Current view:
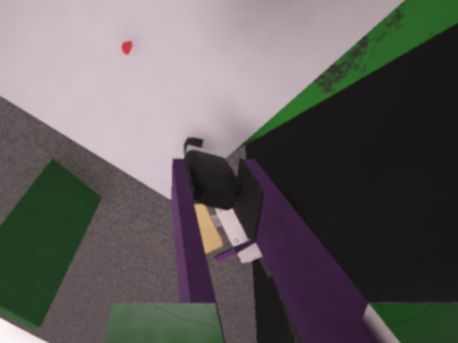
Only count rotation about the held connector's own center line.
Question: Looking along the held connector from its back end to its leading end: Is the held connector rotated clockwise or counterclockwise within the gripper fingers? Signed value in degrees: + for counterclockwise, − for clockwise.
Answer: -16
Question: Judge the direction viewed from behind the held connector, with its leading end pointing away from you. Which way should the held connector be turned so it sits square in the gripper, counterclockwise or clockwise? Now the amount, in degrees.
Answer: 16 deg counterclockwise
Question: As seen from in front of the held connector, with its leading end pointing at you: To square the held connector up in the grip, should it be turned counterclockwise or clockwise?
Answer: Clockwise
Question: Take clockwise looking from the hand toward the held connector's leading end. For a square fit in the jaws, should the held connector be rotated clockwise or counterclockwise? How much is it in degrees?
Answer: 16 deg counterclockwise
